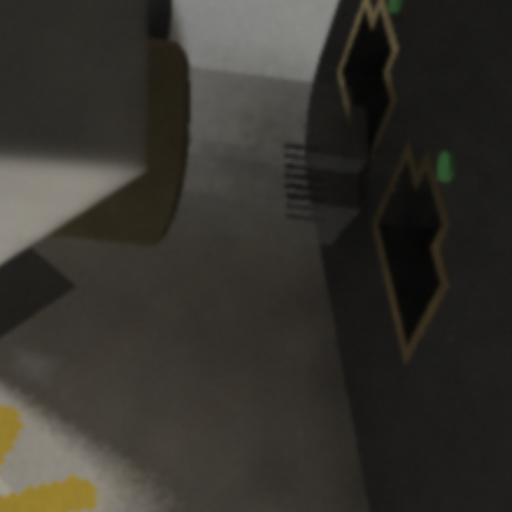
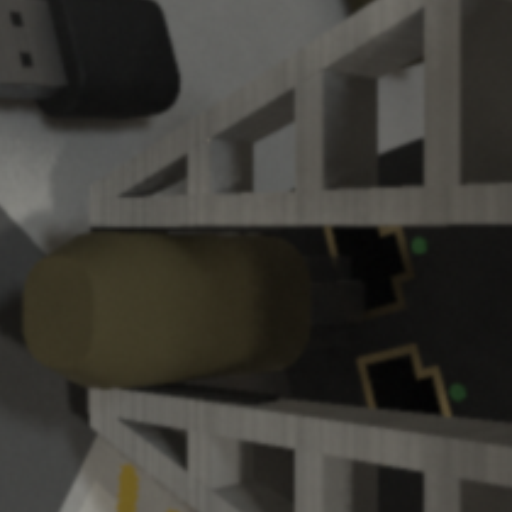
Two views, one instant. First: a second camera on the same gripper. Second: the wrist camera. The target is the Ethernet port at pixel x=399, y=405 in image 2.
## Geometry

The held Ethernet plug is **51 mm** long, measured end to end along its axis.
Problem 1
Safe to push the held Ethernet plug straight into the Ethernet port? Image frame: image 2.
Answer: Not yet. Swing the held Ethernet plug's rear end 3 degrees to the far side, pivoting on its tip. Turn it 16 degrees counterclockwise, as seen from its rear end. Shift the held Ethernet plug 14.3 mm toward the bottom of the picture and 8.0 mm to the near side. Then guide it straight in.

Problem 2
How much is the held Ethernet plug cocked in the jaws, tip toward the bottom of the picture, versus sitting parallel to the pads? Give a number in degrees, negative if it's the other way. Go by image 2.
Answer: +1
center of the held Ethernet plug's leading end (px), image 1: x=344, y=166
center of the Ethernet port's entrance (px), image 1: x=407, y=251
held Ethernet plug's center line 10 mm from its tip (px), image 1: x=228, y=153
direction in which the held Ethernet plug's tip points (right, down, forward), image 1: [0.99, 0.11, 0.09]
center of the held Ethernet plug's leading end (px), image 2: x=328, y=300
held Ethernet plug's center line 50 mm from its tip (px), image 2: x=65, y=311
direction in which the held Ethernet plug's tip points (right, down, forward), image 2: [0.69, 0.01, 0.72]
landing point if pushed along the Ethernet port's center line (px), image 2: x=330, y=300
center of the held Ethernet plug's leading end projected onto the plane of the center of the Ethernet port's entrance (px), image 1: x=349, y=167

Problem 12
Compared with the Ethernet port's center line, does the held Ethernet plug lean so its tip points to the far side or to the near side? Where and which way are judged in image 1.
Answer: far side
